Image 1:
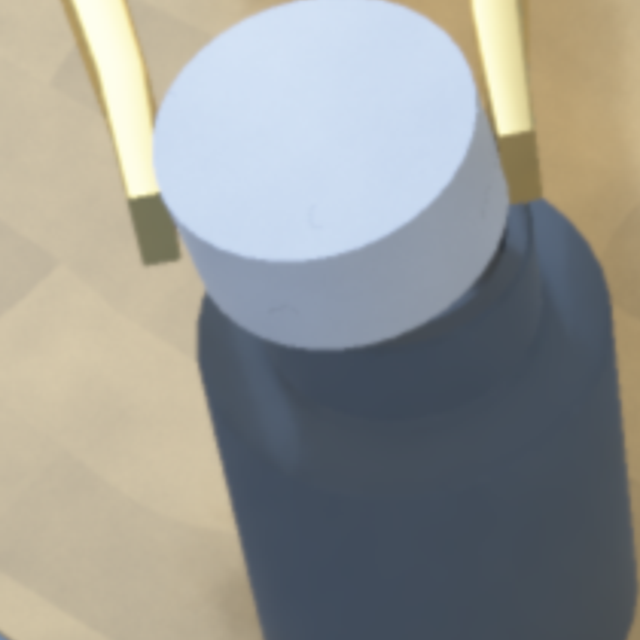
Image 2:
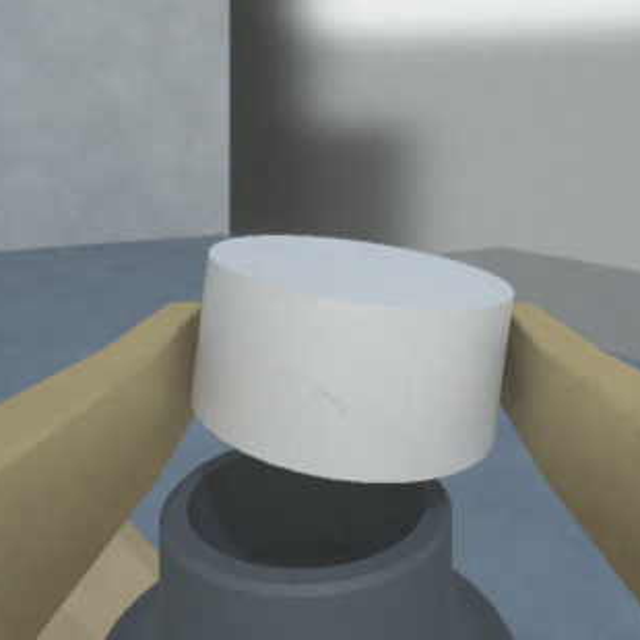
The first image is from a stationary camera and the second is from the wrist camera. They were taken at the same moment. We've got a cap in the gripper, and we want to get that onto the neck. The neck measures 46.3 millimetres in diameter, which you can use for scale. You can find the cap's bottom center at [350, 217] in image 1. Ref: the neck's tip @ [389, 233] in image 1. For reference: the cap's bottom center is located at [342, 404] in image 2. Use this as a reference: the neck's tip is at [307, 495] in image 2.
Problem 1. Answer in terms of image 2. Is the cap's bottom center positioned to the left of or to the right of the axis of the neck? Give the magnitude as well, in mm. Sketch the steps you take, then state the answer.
Bottom at [342, 404], neck at [307, 495]
Gap along the axis ≈ 12.7 mm
Pushed straight on, it lands at [342, 479]
Its miss has a component of 34.9 px right
Scale that way ≈ 6.05 px/mm
Offset = 34.9 / 6.05 = 5.8 mm
=> 5.8 mm right
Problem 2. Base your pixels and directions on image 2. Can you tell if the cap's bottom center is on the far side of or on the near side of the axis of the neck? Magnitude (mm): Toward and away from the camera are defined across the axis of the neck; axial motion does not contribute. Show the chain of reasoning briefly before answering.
Image 2: bottom at [342, 404], neck at [307, 495]
Image 1: bottom at [350, 217], neck at [389, 233]
Let g be the gap along the axis, d the offset away from image 2's camera, and s the offset to the right in image 2
s ≈ 5.8 mm
In image 2 it looks 13.5 mm out along the axis: 0.89 g + 0.46 d - 0.01 s = 13.5
In image 1 it looks 3.4 mm out along the axis: 0.6 g - 0.8 d - 0.04 s = 3.4
Solving: g = 12.7 mm, d = 5.0 mm
=> 5.0 mm to the far side
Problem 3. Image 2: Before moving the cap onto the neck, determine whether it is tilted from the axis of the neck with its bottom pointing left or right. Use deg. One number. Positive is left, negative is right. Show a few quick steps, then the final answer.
Bottom at [342, 404]
20 mm back along its center line: [358, 287]
If it were straight, that would be at [342, 286]
The difference has a component of 15.5 px right
At about 5.92 px/mm, that's 15.5 / 5.92 = 2.6 mm
Its back end leans asin(2.6 / 20) = 7° that way, so its bottom points left
=> 7
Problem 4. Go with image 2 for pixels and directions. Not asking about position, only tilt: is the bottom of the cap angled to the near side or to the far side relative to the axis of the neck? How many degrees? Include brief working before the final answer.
If it were straight, the cap would be seen about 69° from end-on
It's seen about 68° from end-on
Its back end leans 69 - 68 = 1° to the near side, so its bottom points to the far side
=> 1° to the far side
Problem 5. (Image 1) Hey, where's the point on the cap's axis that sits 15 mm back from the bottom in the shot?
[327, 160]
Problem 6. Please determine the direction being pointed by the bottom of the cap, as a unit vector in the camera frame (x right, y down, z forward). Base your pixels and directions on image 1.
[0.12, 0.54, 0.84]
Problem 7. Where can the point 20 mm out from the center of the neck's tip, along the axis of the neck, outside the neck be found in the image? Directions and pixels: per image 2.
[307, 371]
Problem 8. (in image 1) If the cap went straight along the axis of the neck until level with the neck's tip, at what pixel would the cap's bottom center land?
[359, 264]
